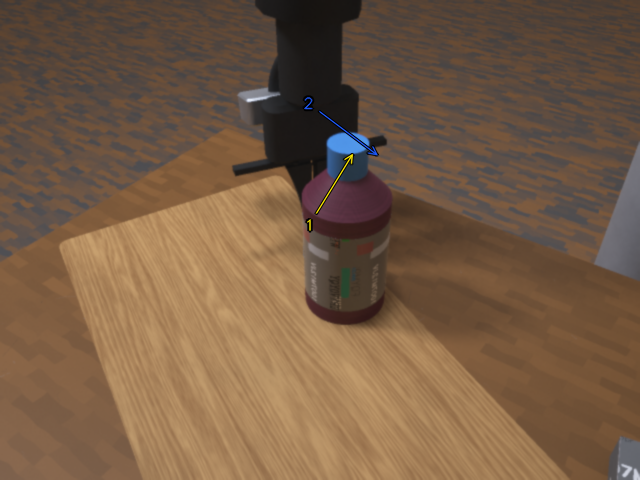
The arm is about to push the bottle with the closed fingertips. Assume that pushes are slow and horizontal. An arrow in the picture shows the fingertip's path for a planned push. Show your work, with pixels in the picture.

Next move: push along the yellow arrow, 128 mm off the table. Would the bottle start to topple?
Center of mass: (345, 240)
Path: (316, 213) to (352, 154)
The push is 128 mm up, and the edge of the base is 32 mm past the center of mass.
Tipping takes table friction over about 0.2, and most tables have more.
Answer: Yes
